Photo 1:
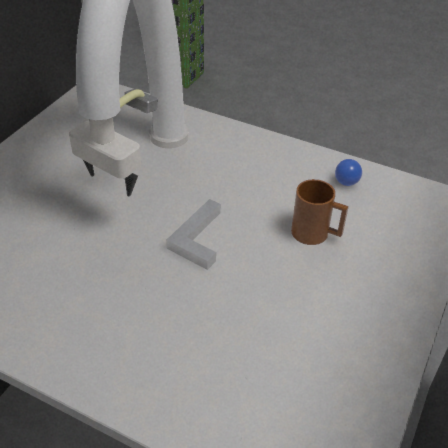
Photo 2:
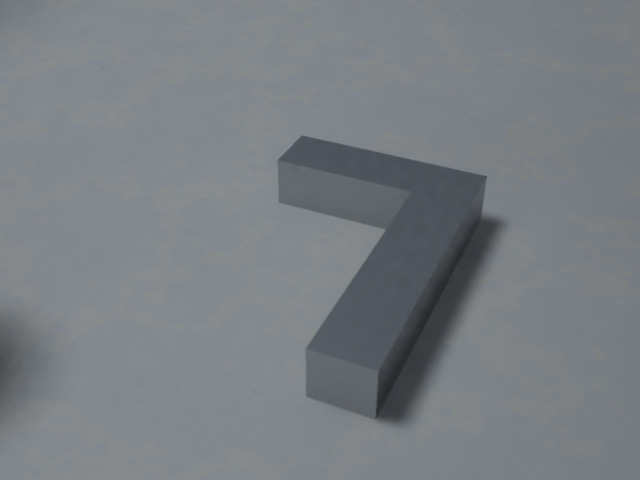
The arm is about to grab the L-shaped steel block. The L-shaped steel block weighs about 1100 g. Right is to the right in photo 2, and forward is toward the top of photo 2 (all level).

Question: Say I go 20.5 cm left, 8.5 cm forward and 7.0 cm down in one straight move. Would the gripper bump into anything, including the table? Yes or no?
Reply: Yes
